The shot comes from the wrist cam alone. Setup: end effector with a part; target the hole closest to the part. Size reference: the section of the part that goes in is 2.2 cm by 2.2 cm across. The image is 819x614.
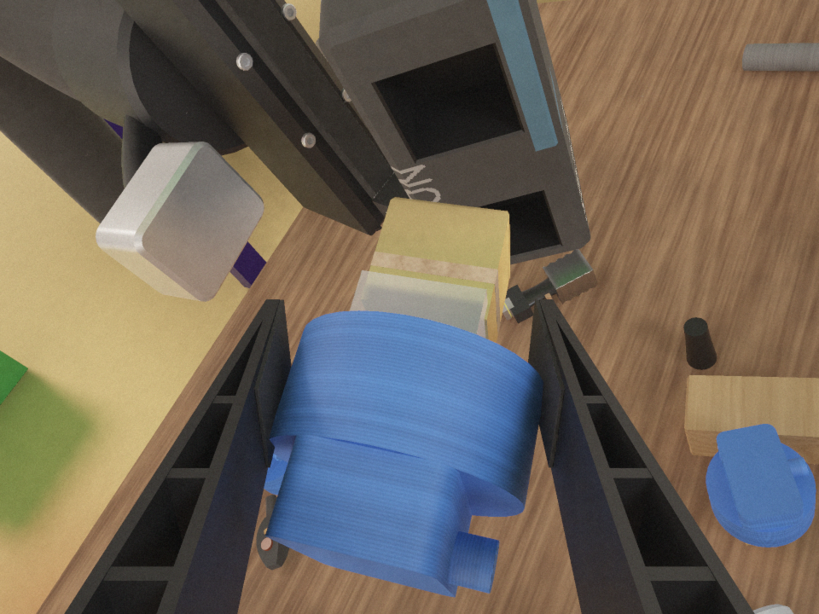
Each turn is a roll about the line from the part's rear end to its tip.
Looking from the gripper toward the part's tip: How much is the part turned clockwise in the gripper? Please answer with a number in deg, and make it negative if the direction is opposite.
-8

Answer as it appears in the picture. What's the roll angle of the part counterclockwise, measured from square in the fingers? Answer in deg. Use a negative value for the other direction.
8
